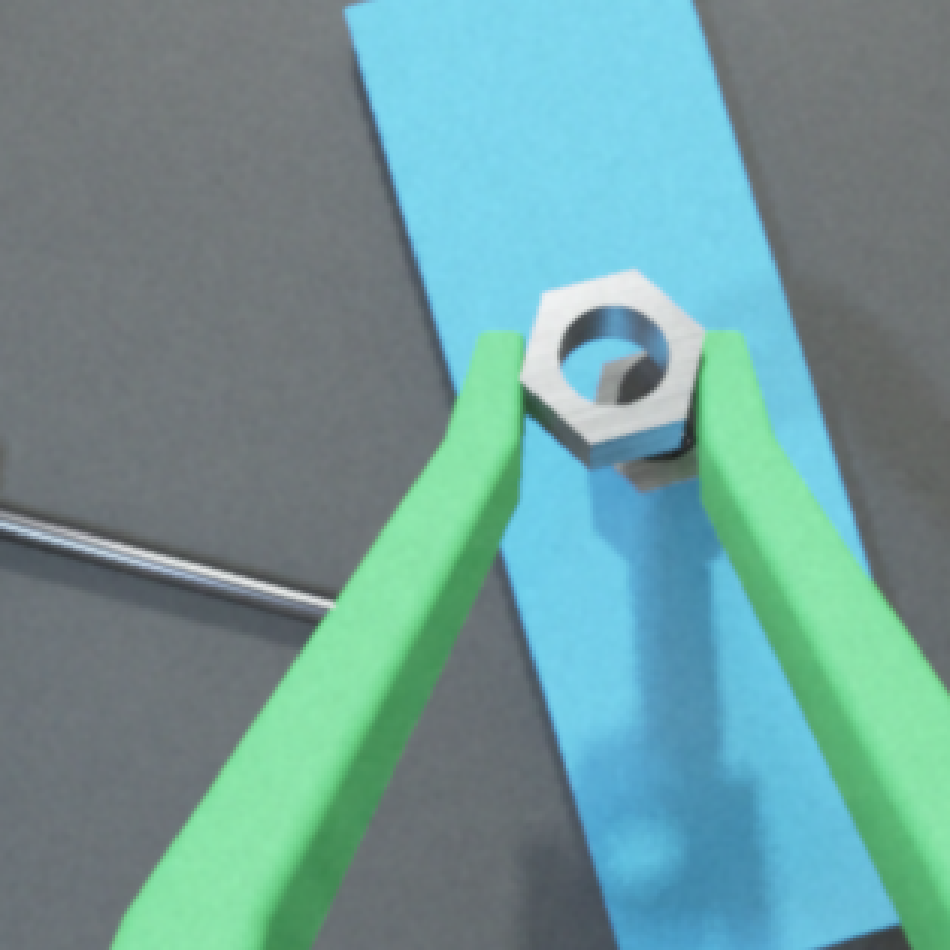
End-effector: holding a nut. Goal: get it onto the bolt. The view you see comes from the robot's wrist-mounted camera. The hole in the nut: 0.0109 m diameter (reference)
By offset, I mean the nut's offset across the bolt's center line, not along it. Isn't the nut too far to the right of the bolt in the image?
No
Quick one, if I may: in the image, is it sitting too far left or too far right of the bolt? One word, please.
left
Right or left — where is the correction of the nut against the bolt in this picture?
Right
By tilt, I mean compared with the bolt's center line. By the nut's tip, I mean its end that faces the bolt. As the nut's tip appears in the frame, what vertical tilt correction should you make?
Tip tilted up
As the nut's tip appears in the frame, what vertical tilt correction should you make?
Tip tilted up
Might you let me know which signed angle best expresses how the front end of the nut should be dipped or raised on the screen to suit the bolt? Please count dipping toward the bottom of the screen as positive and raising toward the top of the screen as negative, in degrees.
-16°
